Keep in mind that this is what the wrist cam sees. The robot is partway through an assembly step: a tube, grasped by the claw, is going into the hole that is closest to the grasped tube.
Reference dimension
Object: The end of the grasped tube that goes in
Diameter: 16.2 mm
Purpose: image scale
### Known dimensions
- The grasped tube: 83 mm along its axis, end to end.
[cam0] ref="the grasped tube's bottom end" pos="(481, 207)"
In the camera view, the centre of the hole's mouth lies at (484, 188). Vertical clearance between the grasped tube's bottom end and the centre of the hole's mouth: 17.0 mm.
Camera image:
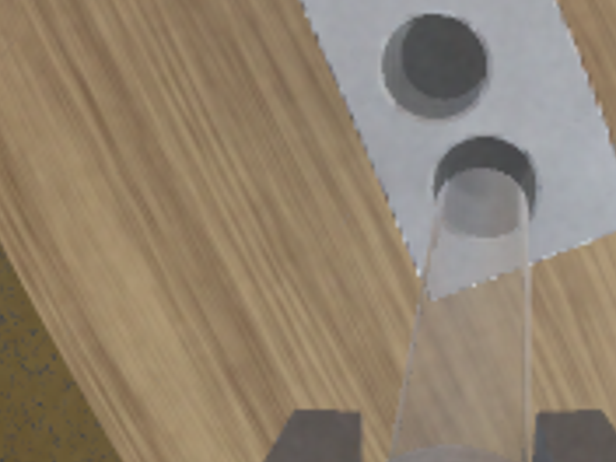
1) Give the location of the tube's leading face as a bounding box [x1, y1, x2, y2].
[440, 169, 523, 244]

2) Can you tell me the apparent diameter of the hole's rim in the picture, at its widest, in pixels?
104 px

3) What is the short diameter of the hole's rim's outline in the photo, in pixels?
102 px

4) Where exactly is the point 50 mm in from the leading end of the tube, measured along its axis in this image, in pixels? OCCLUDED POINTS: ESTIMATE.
(466, 388)

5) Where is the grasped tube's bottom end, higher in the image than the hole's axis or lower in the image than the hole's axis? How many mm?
0 mm

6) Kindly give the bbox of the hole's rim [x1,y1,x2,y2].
[432, 137, 536, 239]

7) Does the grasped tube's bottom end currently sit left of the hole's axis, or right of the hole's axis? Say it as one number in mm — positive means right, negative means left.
0

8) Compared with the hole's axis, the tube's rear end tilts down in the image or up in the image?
Down

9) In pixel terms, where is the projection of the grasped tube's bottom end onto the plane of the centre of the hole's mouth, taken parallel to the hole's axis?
(483, 187)
